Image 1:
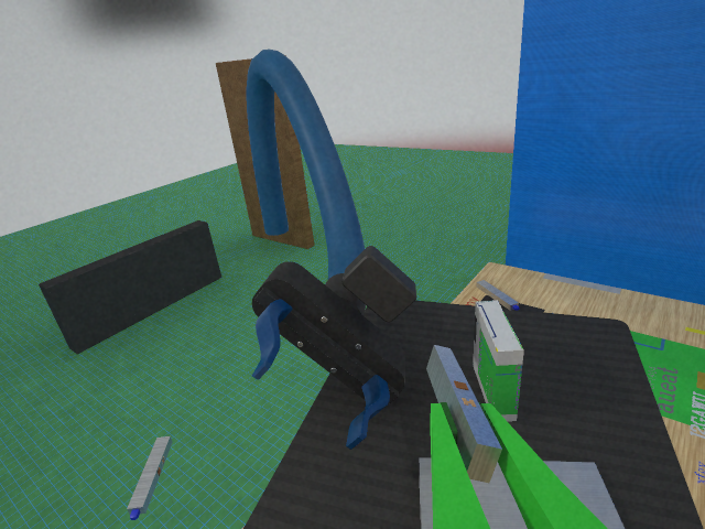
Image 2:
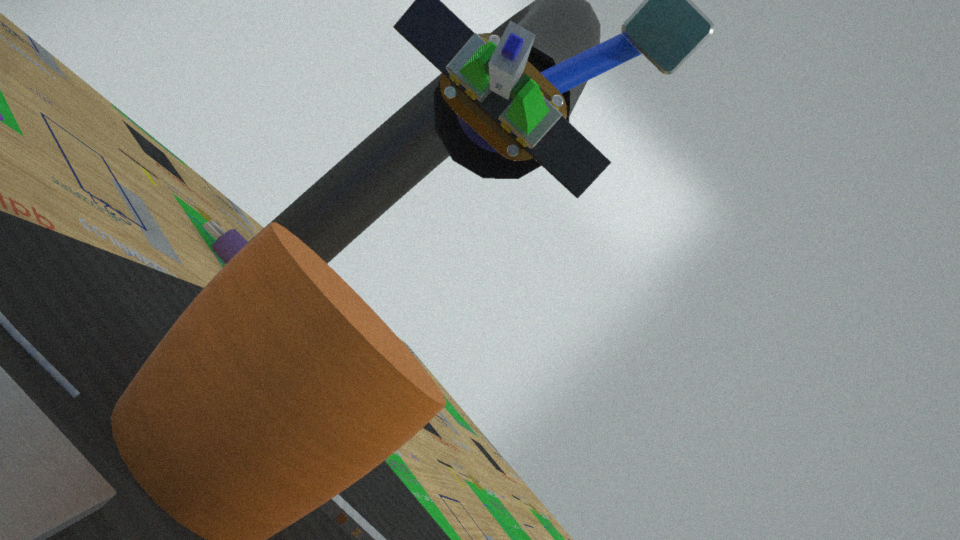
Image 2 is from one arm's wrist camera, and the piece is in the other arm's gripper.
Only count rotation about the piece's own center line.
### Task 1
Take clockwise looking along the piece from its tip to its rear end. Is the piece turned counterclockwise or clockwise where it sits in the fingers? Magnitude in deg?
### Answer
14° counterclockwise

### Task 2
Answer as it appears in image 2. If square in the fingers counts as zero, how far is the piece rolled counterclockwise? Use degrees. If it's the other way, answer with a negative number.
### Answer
14
